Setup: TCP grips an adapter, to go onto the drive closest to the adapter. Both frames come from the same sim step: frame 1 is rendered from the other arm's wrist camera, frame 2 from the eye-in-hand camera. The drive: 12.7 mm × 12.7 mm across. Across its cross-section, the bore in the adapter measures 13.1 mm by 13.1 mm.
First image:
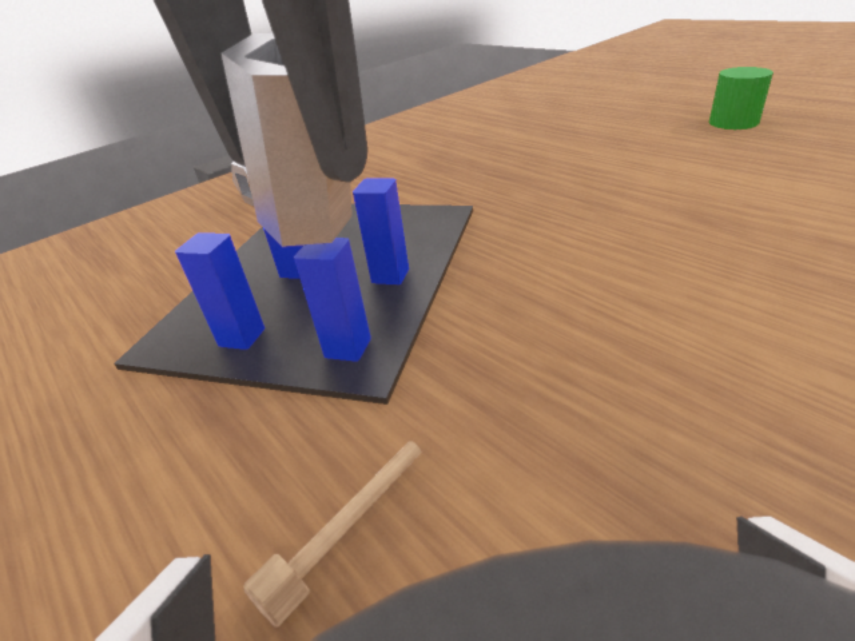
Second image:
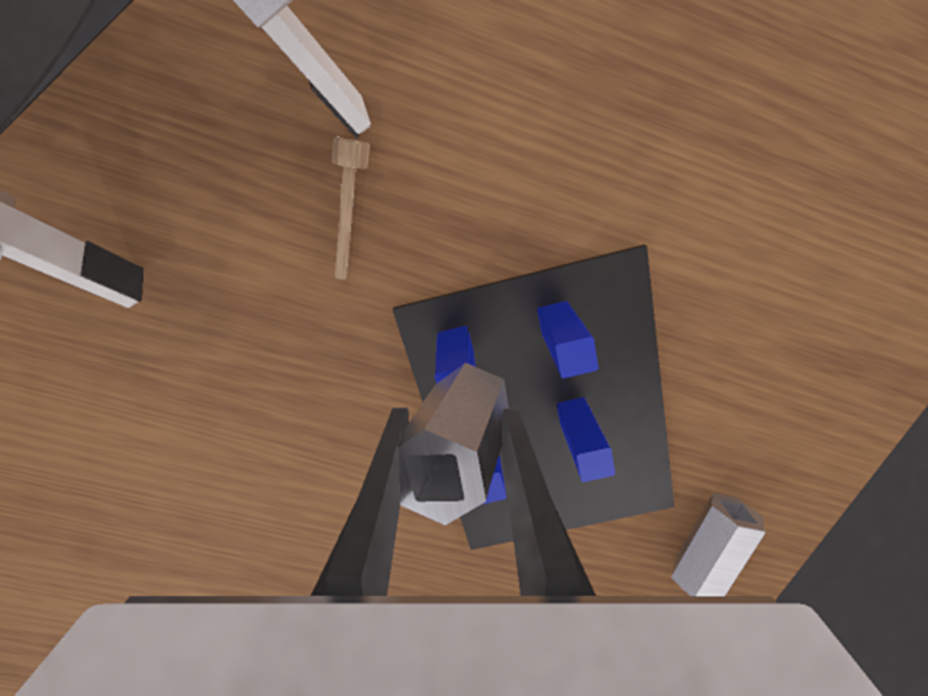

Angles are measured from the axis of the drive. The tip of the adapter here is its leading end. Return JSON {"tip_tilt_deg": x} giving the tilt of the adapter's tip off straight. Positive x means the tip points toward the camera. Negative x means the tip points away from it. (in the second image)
{"tip_tilt_deg": -5}
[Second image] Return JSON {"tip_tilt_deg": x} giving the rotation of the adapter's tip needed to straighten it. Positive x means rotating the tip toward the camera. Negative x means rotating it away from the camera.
{"tip_tilt_deg": 5}
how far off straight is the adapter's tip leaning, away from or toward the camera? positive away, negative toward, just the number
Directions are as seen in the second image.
+5°
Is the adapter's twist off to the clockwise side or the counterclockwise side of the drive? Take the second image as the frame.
clockwise
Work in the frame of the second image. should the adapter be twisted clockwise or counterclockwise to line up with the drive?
counterclockwise
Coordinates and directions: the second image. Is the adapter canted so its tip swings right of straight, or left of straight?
Right
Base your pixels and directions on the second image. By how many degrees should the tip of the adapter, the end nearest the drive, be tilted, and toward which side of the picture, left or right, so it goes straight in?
14° to the left
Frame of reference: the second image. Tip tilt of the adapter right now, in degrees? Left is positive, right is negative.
-14°
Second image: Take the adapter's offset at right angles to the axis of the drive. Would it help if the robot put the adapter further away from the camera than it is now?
No
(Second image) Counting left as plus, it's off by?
-5.0 mm
